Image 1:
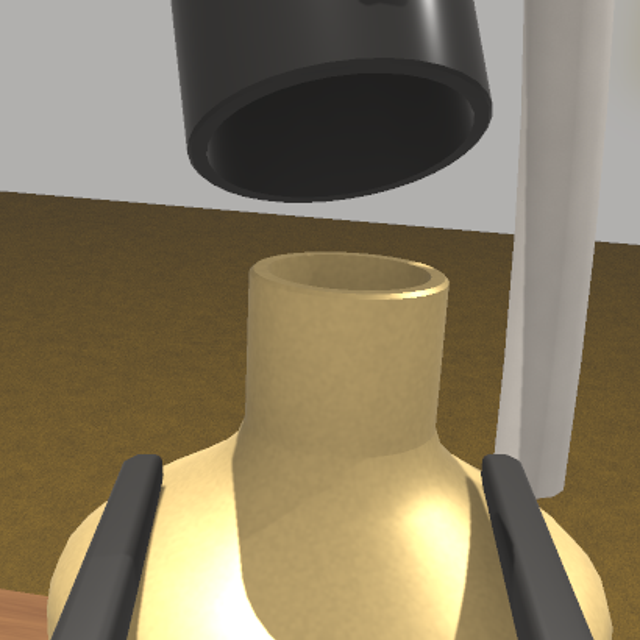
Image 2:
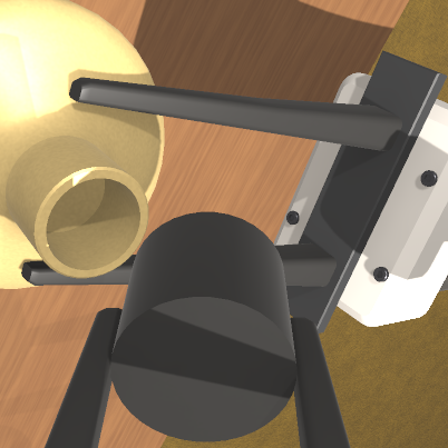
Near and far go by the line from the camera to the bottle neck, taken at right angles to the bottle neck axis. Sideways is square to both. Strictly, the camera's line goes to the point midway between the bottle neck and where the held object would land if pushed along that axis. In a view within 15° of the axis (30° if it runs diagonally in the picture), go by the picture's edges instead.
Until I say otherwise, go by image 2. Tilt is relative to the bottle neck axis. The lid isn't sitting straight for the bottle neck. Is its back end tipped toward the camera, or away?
Toward
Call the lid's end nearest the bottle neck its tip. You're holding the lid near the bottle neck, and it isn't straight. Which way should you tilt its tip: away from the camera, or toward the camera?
toward
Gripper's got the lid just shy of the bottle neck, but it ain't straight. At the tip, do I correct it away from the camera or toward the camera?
Toward
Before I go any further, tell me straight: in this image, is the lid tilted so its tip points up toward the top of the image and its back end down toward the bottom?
Yes
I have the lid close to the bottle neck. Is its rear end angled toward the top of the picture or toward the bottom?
Bottom
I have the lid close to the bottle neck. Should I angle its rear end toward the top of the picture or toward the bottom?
Top
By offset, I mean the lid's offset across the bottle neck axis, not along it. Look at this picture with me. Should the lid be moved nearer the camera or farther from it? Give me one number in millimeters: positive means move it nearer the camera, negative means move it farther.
+15 mm
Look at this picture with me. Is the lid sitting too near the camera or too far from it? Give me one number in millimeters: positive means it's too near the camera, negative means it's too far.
-15 mm
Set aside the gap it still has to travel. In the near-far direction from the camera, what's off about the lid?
It's too far from the camera.
